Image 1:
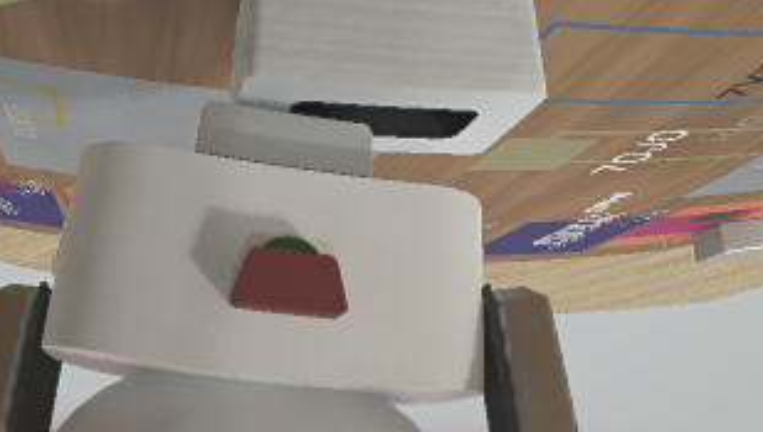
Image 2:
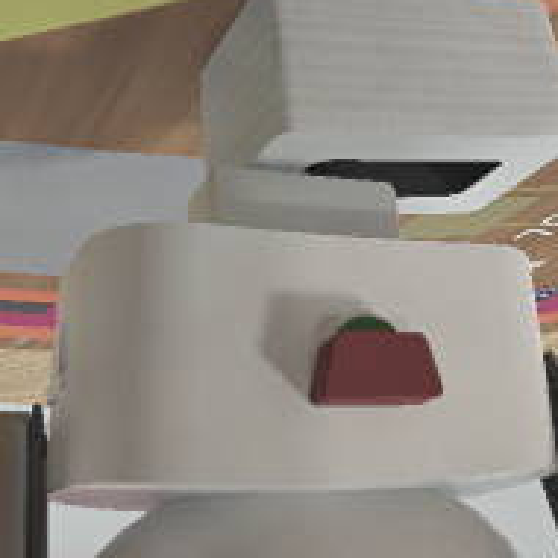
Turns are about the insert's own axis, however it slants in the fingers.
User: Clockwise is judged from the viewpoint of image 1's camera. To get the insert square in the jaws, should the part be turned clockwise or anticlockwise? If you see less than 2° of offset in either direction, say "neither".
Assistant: Anticlockwise
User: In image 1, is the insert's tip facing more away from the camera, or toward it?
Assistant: Away
